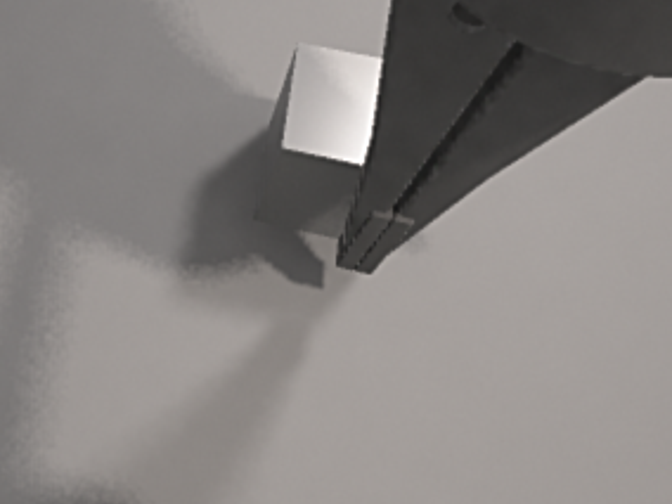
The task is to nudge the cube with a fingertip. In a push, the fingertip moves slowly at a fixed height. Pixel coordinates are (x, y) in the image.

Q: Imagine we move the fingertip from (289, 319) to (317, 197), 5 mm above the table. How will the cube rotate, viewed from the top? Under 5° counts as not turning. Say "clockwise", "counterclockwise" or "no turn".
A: no turn
